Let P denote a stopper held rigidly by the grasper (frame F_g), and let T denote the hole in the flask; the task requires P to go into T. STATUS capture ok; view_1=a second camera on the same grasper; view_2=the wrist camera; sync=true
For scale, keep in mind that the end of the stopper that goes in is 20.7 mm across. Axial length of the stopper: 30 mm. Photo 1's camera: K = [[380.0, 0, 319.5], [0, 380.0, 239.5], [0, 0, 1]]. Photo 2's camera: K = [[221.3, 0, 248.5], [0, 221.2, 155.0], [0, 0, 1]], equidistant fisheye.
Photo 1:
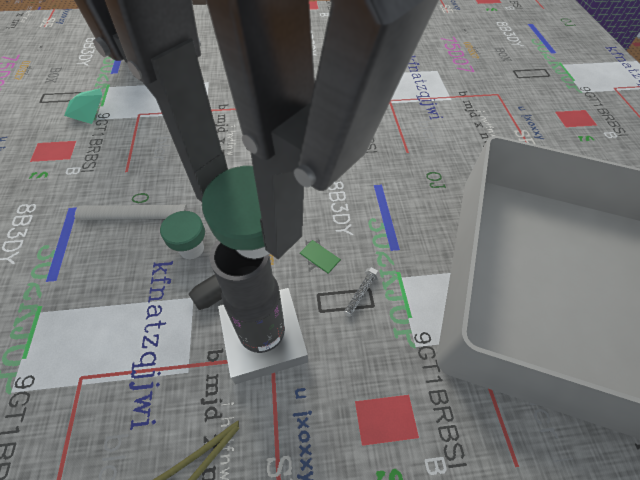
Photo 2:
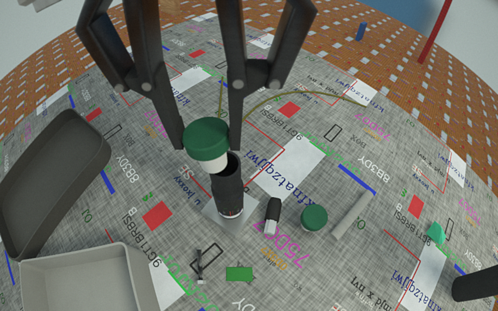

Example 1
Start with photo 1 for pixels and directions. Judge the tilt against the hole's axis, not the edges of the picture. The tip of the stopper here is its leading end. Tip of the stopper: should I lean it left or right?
Left.
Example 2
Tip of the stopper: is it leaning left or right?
Right.
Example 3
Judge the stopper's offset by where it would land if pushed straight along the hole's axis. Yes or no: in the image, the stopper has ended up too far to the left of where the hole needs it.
No
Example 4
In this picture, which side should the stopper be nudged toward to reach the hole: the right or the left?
It should be nudged toward the left.
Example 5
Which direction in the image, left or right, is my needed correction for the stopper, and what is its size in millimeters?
Left, 8.1 mm
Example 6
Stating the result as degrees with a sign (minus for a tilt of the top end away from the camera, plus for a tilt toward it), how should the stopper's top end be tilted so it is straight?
-8°
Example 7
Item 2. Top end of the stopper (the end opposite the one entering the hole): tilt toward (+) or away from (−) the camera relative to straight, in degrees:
8°
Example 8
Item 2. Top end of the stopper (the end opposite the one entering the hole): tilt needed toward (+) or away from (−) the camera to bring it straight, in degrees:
-8°
